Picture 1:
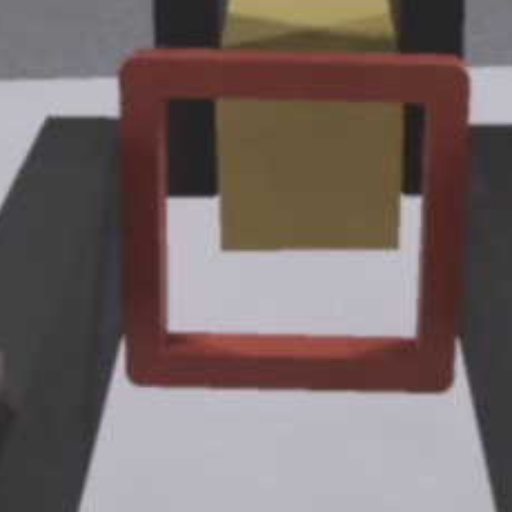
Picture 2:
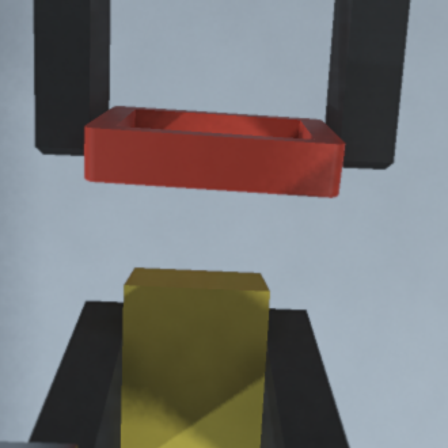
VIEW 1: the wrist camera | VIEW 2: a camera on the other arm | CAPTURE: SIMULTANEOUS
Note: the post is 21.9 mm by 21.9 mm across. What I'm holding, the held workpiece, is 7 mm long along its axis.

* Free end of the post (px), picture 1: (309, 166)
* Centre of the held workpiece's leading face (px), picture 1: (293, 214)
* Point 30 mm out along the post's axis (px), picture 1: (311, 273)
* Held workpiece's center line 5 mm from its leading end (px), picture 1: (292, 226)
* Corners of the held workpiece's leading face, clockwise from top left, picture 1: (127, 47), (465, 55), (448, 370), (133, 363)
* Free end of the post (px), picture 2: (197, 278)
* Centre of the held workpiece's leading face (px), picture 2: (213, 170)
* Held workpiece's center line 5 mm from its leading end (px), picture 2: (215, 137)
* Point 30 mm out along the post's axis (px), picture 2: (205, 79)
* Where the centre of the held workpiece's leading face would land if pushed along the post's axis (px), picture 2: (208, 279)
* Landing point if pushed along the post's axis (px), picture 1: (294, 160)
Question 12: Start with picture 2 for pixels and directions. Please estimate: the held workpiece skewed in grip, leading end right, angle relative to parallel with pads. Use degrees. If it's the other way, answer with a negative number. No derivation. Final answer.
-1
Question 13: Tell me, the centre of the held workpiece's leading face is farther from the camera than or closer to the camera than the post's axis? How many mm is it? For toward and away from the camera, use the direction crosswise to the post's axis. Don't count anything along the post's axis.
Closer, 0.8 mm
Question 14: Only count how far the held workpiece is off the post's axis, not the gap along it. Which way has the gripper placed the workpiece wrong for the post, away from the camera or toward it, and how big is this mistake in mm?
Toward the camera, 0.8 mm.
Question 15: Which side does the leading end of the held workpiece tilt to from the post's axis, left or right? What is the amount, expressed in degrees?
Left, 1°
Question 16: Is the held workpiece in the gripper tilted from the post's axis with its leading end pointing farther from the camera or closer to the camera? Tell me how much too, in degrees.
Farther, 8°
